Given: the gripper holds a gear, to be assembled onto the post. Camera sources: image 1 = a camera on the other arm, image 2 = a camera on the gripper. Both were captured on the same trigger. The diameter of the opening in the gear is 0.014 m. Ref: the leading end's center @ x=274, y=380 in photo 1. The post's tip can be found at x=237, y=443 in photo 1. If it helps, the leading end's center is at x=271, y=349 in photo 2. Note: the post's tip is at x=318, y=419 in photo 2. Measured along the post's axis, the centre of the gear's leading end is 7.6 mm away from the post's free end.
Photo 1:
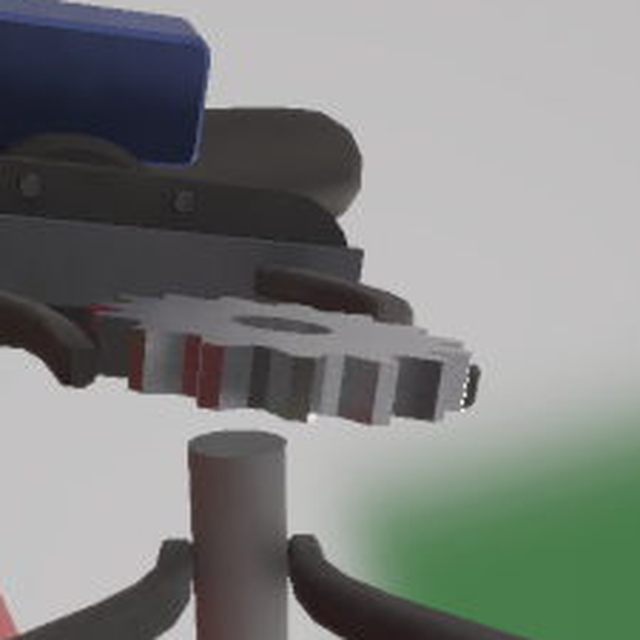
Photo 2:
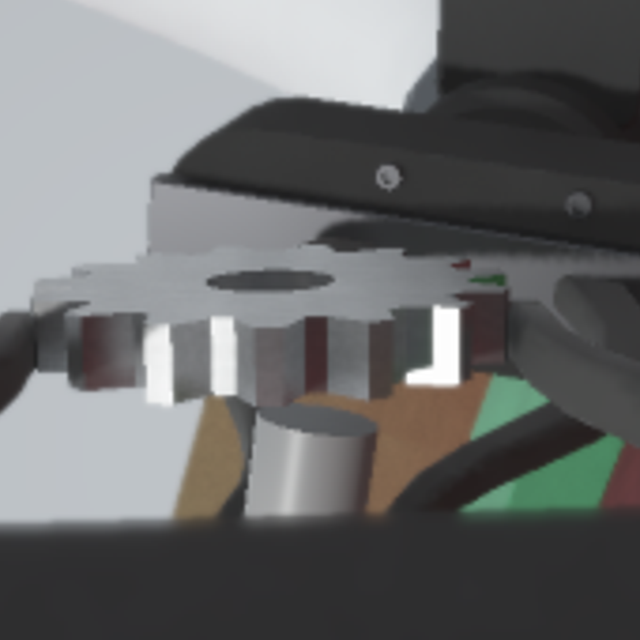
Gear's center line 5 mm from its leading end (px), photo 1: x=279, y=343
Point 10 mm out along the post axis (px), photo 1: x=235, y=369
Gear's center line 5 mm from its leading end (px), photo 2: x=270, y=303
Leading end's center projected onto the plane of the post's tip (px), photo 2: x=263, y=416
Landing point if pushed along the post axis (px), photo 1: x=275, y=435

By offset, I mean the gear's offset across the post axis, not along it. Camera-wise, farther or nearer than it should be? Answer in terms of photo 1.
Farther

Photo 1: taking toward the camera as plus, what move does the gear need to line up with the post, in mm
+3 mm

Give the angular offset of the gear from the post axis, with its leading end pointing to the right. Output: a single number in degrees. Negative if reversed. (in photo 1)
-7.8

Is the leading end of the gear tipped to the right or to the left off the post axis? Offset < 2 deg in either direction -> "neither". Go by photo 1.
Left

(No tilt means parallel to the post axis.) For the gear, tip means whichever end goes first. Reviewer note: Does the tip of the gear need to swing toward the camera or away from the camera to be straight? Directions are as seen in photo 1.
The tip needs to swing 3.1° away from the camera.

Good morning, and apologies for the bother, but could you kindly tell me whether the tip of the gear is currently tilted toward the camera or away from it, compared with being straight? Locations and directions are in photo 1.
Toward
